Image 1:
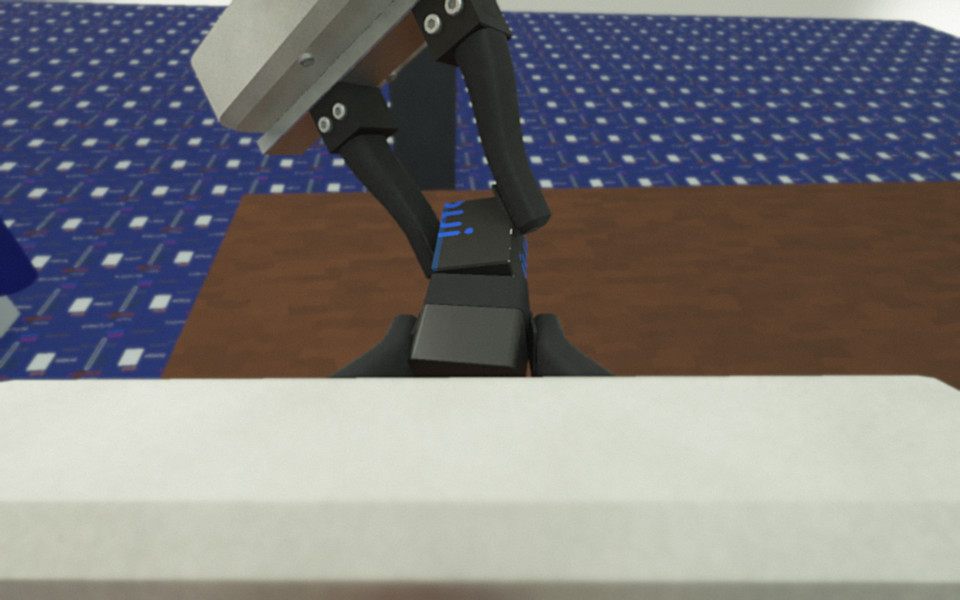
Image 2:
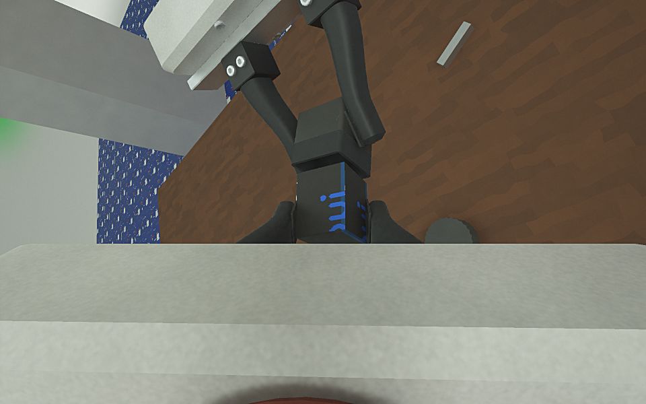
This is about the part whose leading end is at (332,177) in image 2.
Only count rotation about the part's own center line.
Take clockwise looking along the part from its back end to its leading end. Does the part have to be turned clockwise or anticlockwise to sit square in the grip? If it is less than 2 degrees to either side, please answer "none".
clockwise
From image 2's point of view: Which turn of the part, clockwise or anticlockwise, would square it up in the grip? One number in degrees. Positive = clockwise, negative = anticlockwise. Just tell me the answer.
26
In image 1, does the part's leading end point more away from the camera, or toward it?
toward
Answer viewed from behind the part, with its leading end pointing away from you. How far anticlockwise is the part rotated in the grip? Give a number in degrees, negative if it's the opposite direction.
26
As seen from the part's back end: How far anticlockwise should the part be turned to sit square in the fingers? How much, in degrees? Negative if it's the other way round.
-26
